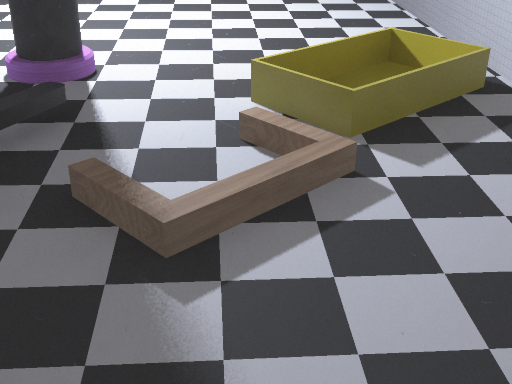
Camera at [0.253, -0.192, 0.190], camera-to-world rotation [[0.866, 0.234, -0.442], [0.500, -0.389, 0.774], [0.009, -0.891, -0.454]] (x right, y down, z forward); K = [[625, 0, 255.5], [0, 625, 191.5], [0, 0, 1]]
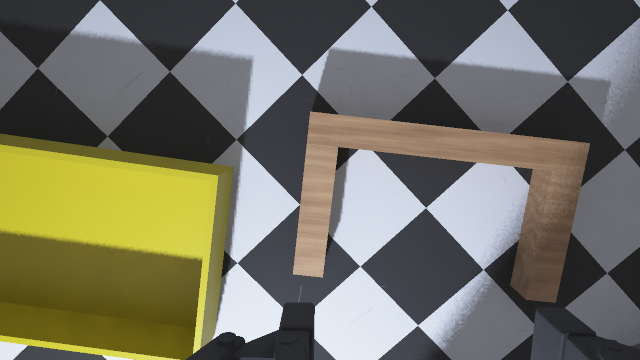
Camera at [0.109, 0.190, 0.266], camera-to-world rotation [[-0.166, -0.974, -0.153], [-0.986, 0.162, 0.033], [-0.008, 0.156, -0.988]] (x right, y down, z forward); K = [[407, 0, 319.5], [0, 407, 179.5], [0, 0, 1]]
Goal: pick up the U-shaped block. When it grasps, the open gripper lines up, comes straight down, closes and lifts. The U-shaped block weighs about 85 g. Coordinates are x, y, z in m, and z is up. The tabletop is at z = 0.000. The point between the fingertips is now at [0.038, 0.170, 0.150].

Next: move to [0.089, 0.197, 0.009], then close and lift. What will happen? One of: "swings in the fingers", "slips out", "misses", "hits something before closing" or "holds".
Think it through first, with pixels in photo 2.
Open fingertips: [264, 148] and [370, 150]
Their height above the table: 0.009 m
Way in: a finger hits the U-shaped block at [388, 137].
Answer: hits something before closing

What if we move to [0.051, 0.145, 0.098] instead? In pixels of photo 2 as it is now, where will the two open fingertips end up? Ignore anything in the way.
[370, 232] and [528, 235]

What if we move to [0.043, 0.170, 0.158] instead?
[311, 331] and [545, 335]
